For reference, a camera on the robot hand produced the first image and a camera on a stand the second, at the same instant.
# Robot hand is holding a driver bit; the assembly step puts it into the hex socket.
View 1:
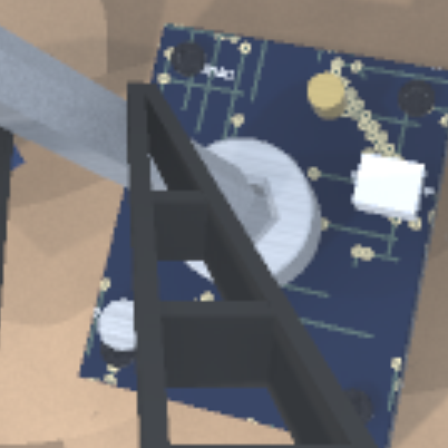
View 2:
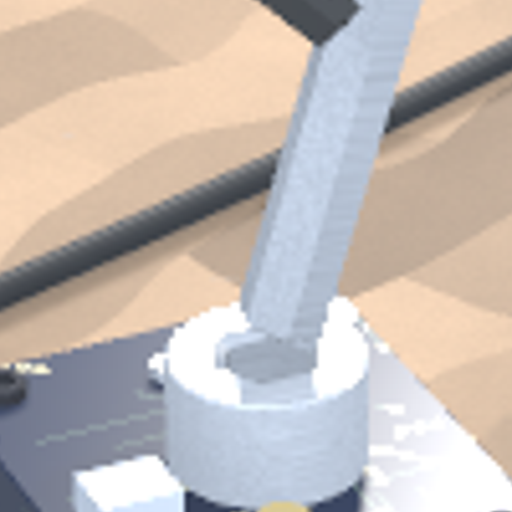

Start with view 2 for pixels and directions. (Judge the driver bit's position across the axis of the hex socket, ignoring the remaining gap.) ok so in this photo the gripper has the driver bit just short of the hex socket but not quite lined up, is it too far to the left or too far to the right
too far to the right

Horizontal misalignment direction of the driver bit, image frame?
right

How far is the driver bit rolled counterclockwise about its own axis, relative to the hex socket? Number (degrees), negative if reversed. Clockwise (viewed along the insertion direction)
13.9

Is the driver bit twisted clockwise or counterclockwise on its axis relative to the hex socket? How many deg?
Counterclockwise, 13.9°

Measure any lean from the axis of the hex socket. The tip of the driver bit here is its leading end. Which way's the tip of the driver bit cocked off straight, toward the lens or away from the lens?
Toward

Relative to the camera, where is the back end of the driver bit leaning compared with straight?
Away from the camera

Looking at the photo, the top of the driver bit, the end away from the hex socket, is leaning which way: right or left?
right
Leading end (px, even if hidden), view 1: [226, 199]
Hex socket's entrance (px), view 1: [237, 209]
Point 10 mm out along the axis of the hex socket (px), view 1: [225, 197]
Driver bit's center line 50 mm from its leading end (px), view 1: [28, 92]
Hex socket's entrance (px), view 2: [266, 352]
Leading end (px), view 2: [278, 324]
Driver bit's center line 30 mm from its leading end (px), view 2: [355, 62]
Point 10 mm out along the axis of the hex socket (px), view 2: [265, 269]
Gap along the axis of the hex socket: 3.4 mm
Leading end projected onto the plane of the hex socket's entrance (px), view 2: [279, 353]
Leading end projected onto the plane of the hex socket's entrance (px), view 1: [230, 203]
